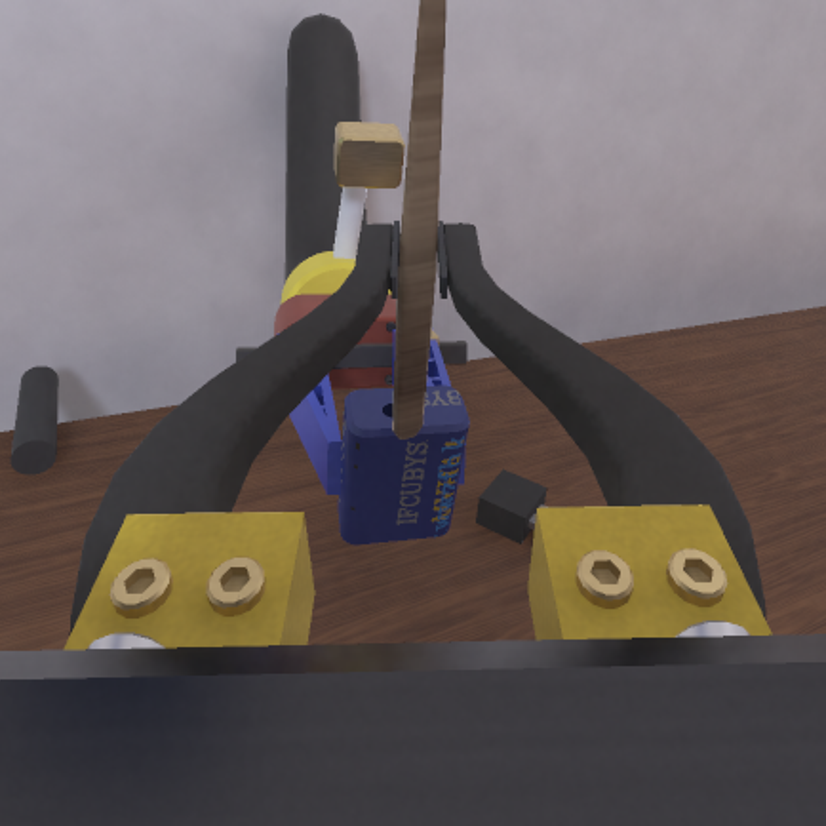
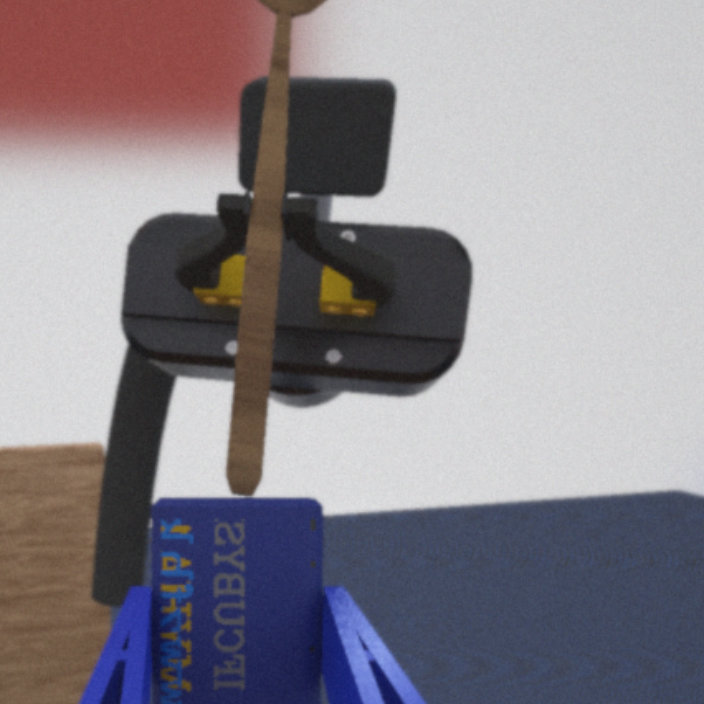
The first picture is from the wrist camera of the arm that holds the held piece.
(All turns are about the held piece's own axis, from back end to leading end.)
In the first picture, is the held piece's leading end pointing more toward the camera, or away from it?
Away
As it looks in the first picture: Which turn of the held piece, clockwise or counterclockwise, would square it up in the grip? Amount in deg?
Clockwise, 19°
